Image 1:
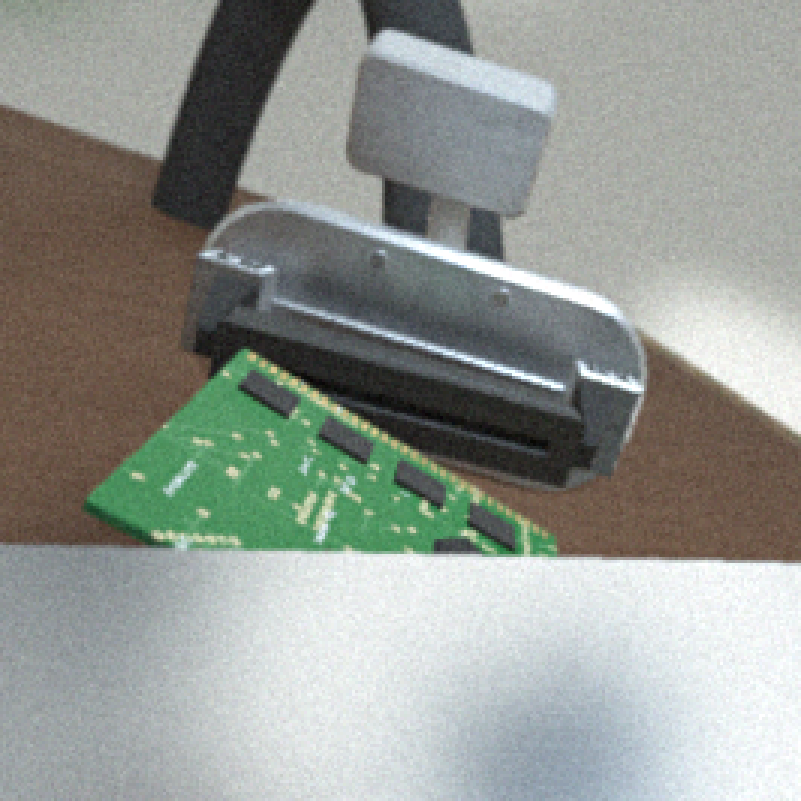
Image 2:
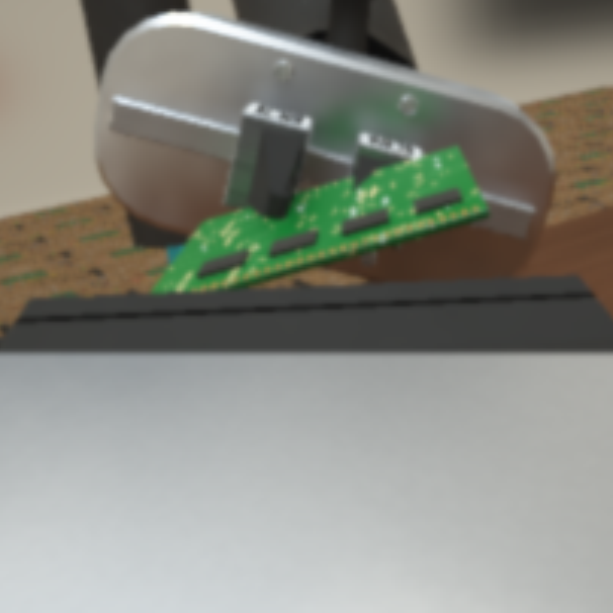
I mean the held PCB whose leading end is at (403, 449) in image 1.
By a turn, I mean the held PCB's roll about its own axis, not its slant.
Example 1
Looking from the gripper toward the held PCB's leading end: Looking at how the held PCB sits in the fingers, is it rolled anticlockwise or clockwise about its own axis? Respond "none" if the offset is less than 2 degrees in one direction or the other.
clockwise
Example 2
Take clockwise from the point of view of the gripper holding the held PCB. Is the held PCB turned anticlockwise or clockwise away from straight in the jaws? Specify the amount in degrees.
clockwise, 31 degrees
